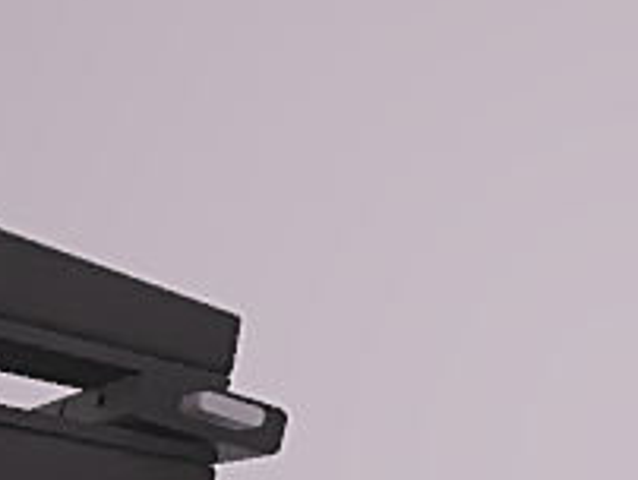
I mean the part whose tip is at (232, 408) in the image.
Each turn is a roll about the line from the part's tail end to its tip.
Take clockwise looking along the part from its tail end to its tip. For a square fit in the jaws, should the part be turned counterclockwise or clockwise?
Clockwise
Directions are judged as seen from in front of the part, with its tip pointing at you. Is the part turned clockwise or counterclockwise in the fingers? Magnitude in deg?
Clockwise, 4°
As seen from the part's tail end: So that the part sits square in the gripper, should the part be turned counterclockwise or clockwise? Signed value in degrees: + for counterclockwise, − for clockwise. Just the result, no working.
-4
